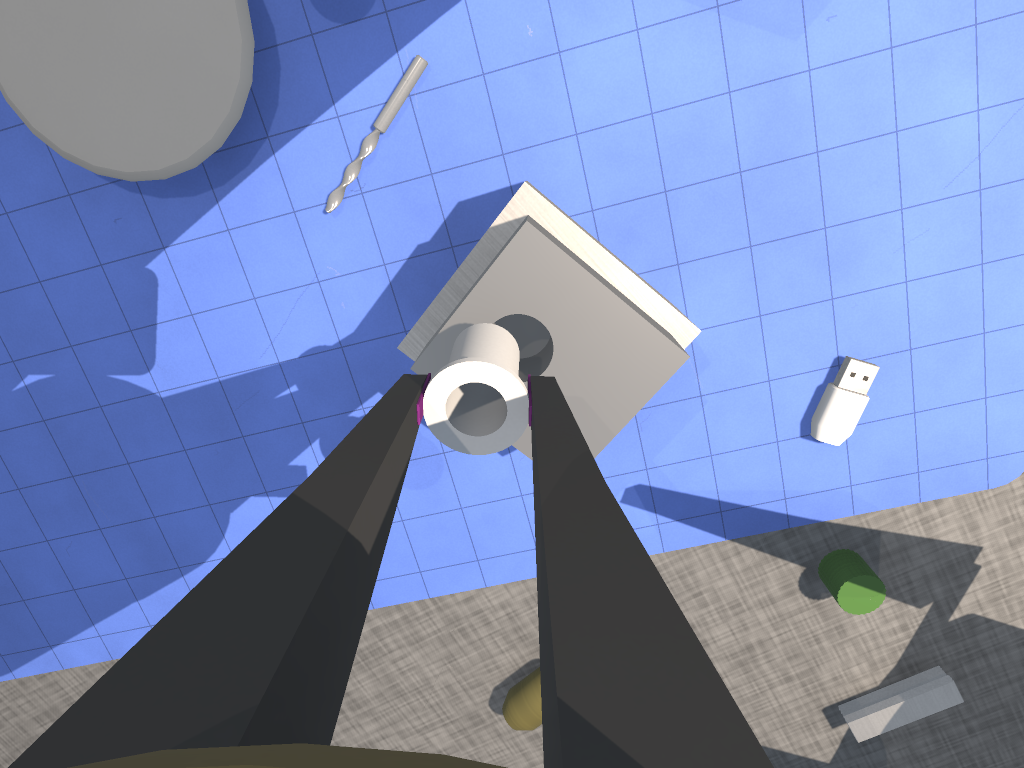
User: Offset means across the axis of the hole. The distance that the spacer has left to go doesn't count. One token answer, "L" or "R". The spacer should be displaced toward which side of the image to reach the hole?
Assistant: R
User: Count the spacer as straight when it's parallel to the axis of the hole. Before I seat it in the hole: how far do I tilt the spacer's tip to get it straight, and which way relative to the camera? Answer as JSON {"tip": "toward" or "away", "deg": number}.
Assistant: {"tip": "away", "deg": 9}
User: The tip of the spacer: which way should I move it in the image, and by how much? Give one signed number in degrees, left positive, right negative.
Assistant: -2°
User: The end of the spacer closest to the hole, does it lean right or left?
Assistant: It leans left.
